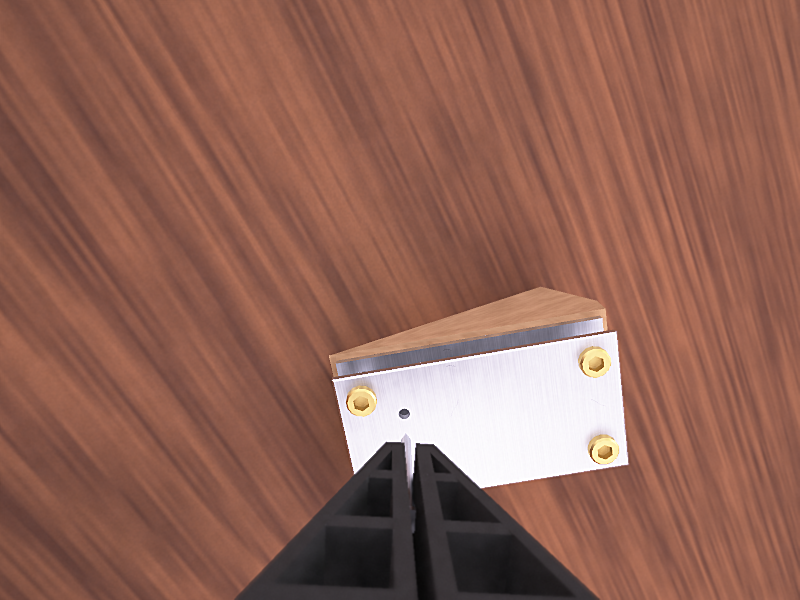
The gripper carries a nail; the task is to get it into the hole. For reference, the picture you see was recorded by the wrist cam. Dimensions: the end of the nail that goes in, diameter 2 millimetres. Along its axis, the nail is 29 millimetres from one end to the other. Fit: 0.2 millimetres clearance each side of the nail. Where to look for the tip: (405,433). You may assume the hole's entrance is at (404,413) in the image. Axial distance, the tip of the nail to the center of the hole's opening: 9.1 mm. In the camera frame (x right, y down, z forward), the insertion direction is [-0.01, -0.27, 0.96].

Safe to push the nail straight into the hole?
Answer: Yes. It's lined up and straight, so guide it straight in.
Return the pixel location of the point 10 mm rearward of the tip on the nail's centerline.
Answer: (406,459)
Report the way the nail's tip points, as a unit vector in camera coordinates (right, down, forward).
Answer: [-0.01, -0.28, 0.96]
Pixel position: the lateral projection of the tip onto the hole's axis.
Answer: (404,433)
